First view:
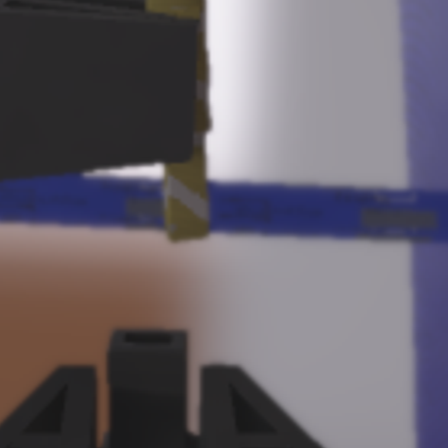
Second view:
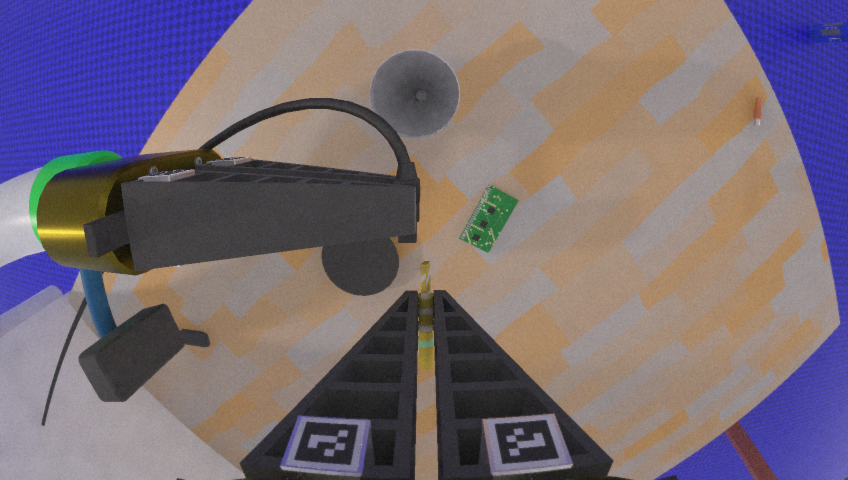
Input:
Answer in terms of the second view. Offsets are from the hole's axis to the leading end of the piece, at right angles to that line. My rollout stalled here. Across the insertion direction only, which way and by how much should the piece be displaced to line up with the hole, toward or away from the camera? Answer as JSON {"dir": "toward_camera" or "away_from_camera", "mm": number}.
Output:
{"dir": "toward_camera", "mm": 4.4}
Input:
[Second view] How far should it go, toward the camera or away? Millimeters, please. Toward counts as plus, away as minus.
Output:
+4.4 mm
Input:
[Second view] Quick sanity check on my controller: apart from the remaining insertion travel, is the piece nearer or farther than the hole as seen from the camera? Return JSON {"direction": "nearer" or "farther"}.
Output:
{"direction": "farther"}
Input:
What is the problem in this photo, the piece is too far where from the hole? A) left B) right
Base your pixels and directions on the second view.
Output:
B
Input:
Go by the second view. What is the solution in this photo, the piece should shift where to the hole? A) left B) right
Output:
A
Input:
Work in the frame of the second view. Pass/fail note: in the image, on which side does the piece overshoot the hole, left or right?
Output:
Right
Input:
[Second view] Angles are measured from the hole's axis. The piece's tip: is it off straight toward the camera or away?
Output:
Away, by 3°.
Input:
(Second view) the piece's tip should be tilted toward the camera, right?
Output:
yes
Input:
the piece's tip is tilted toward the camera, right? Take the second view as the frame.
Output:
no
